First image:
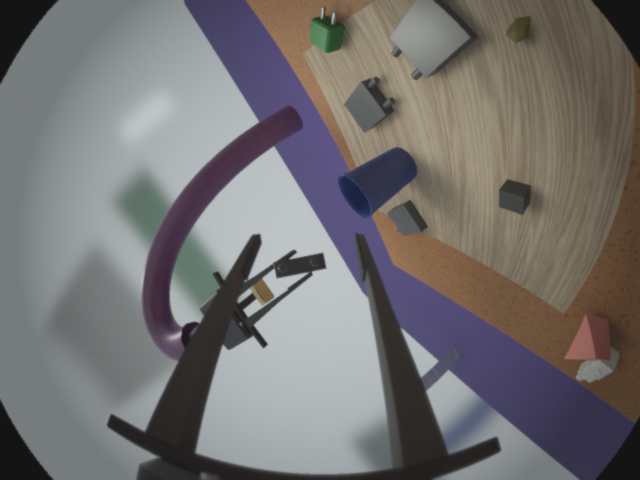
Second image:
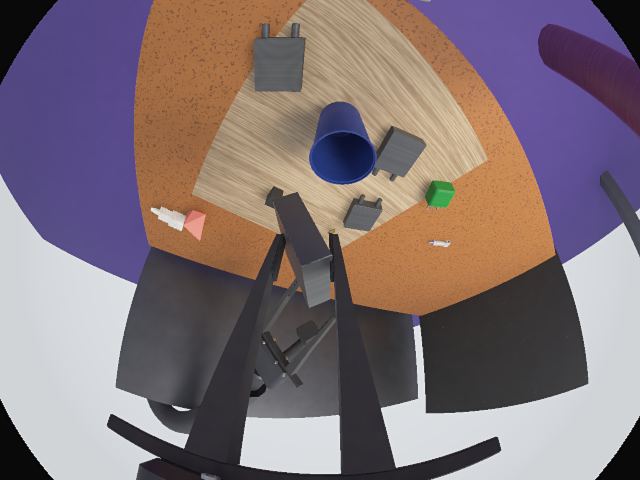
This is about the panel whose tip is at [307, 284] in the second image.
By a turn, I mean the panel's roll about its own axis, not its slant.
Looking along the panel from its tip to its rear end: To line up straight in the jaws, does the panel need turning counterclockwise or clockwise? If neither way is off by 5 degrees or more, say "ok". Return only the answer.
Counterclockwise
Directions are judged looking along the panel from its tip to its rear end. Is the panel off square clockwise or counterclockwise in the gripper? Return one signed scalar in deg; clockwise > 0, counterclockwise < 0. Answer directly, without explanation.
24
